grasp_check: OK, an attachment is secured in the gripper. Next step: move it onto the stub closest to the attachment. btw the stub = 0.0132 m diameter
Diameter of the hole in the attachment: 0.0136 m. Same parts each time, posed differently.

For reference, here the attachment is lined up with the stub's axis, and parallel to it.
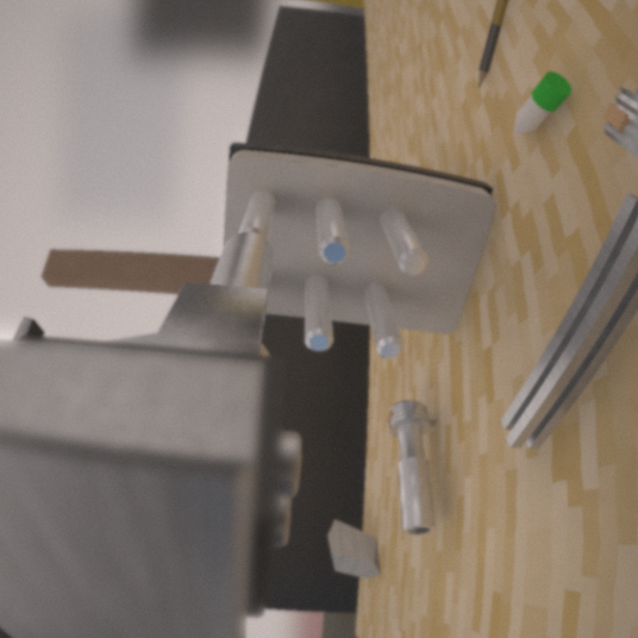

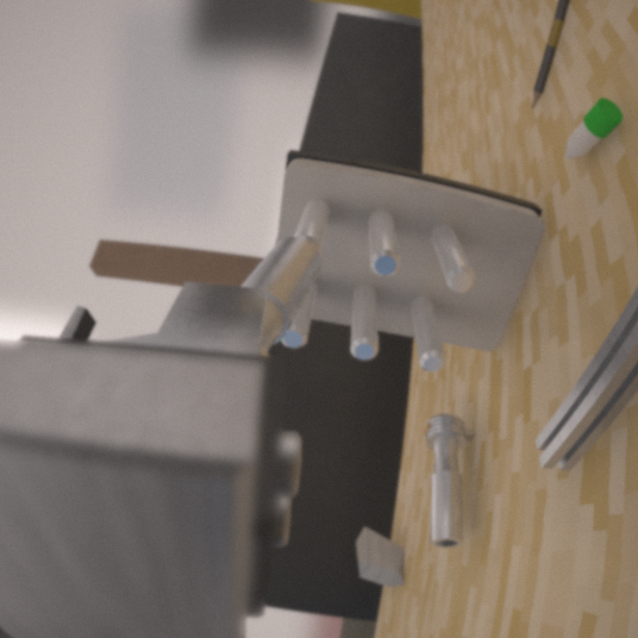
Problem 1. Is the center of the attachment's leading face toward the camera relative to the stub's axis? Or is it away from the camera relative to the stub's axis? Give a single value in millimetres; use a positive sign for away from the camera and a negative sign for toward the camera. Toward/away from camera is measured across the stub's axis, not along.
-3
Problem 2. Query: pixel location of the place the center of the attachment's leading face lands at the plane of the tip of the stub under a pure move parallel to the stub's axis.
(301, 242)
